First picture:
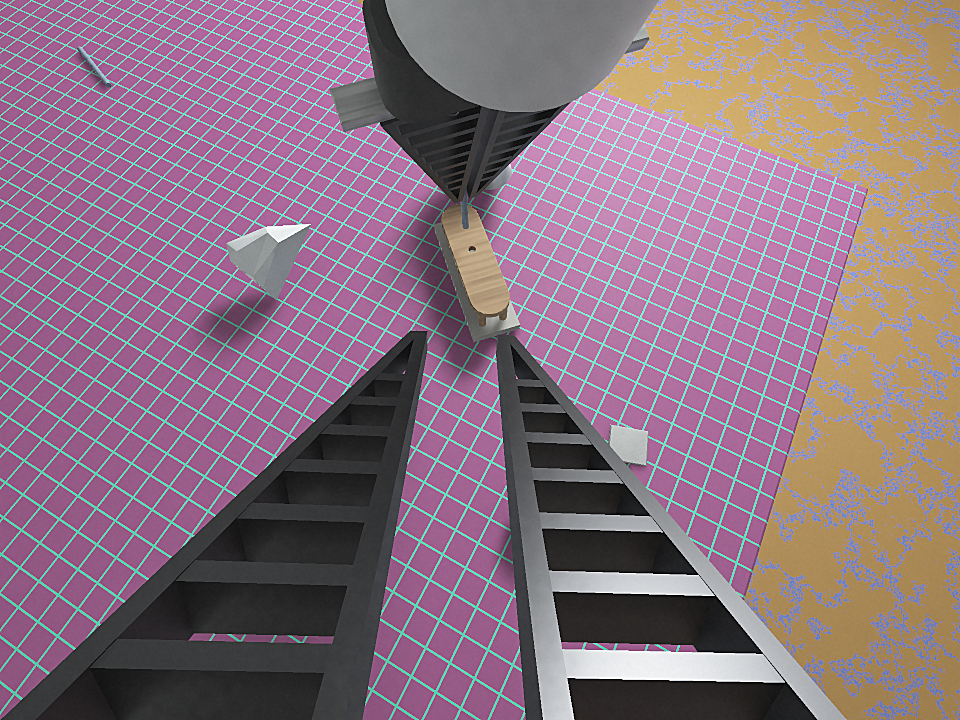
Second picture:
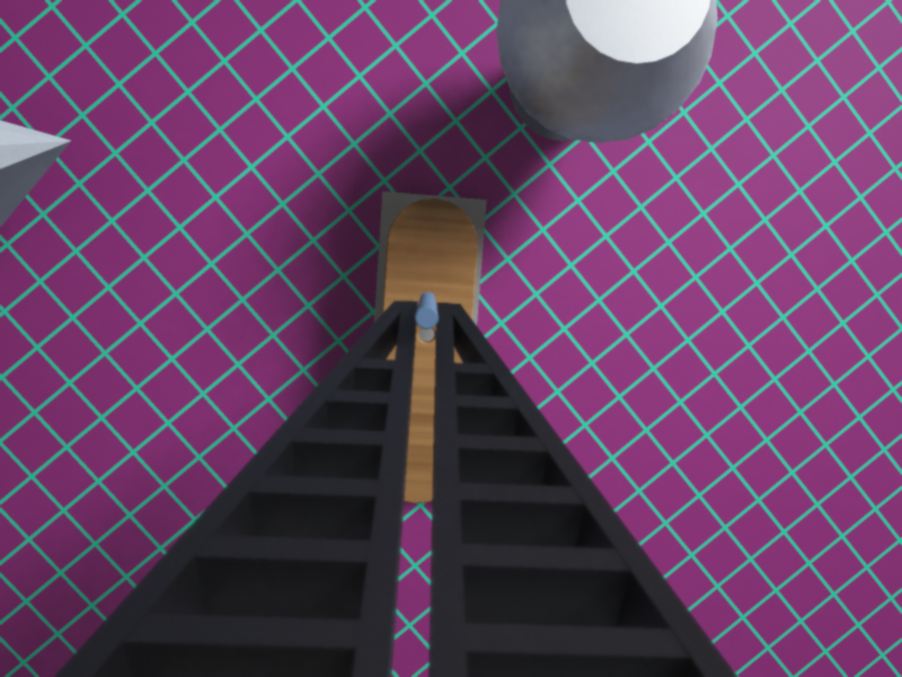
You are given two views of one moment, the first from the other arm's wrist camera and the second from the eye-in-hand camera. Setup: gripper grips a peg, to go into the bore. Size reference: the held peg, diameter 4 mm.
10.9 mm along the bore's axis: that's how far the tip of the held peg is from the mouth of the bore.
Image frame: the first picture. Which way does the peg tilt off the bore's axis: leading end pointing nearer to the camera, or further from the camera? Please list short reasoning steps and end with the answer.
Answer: If it were straight, the peg would be seen about 37° from end-on
It's seen about 35° from end-on
Its tail end leans 37 - 35 = 2° nearer to the camera, so its leading end points further from the camera
Answer: Further

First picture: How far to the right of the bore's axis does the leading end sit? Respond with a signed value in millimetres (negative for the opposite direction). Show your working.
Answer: Leading end at (465, 226), bore at (471, 249)
Gap along the axis ≈ 10.9 mm
Pushed straight in, it lands at (466, 237)
Its miss has a component of 5.2 px to the left
Scale that way ≈ 1.57 px/mm
Offset = 5.2 / 1.57 = 3.3 mm
Answer: -3.3

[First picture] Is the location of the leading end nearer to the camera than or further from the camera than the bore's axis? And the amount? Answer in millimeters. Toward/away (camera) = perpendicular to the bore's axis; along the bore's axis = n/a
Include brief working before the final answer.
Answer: Leading end at (465, 226), bore at (471, 249)
Gap along the axis ≈ 10.9 mm
Pushed straight in, it lands at (466, 237)
Its miss has a component of 12.4 px further from the camera
Scale that way ≈ 1.32 px/mm
Offset = 12.4 / 1.32 = 9.4 mm
Answer: Further, 9.4 mm
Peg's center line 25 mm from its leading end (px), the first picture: (463, 200)
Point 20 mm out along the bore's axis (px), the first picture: (471, 229)
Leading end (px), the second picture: (427, 299)
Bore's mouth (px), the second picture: (426, 334)
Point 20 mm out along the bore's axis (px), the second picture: (427, 341)
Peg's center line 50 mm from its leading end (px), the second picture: (426, 315)
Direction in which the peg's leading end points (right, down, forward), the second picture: [-0.03, -0.11, 0.99]
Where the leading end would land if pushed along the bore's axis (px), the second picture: (426, 298)

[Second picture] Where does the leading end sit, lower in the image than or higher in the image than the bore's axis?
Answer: Higher
